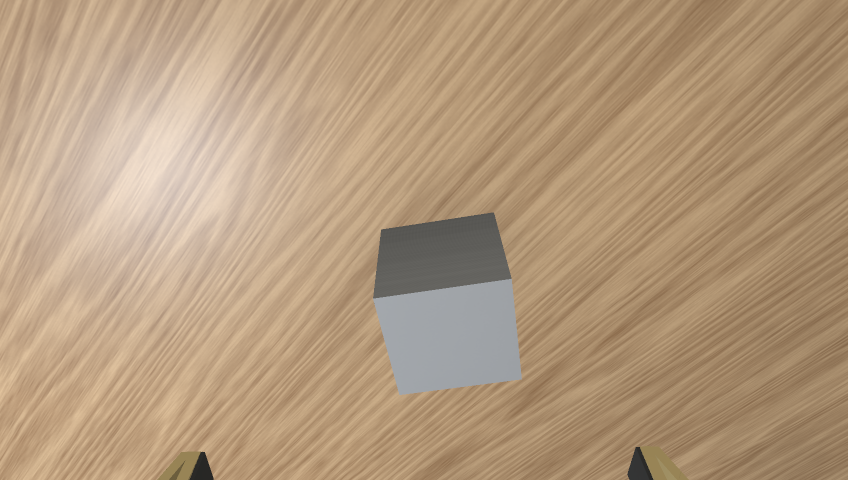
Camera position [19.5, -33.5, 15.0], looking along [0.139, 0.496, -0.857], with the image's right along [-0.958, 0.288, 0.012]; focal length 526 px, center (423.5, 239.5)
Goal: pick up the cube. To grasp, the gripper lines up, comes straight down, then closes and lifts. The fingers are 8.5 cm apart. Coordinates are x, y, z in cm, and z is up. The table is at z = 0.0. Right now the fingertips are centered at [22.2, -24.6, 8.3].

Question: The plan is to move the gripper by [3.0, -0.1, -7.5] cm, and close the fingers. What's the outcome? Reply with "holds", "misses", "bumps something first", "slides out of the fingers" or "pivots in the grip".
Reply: bumps something first
